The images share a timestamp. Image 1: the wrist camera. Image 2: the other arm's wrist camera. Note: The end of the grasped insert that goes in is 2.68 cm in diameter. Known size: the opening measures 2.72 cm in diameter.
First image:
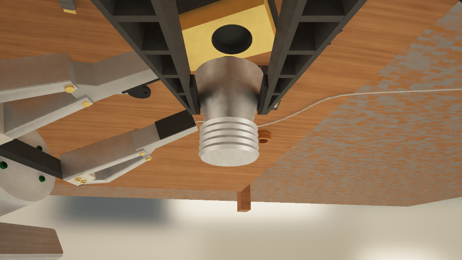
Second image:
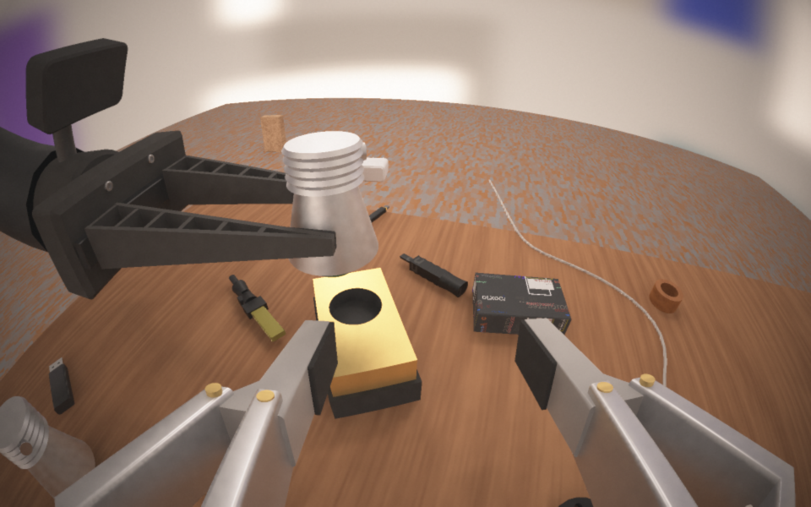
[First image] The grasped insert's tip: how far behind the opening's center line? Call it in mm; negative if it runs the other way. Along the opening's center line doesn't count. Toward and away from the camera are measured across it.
-7
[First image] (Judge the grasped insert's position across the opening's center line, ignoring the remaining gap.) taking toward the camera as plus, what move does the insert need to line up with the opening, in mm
-7 mm
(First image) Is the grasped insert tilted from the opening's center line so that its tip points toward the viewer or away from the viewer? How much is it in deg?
0°
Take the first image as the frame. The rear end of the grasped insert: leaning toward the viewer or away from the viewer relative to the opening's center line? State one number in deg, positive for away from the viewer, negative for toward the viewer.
0
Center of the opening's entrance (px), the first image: (231, 40)
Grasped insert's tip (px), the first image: (228, 67)
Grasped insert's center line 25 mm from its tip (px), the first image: (228, 104)
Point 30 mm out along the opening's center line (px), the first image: (232, 77)
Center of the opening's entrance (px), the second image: (355, 305)
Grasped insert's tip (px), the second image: (334, 263)
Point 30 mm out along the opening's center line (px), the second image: (350, 257)
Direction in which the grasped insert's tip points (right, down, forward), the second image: [-0.01, 0.82, 0.58]
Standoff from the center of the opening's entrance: 27 mm
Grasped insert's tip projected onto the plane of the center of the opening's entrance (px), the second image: (341, 307)
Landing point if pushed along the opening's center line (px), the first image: (228, 32)
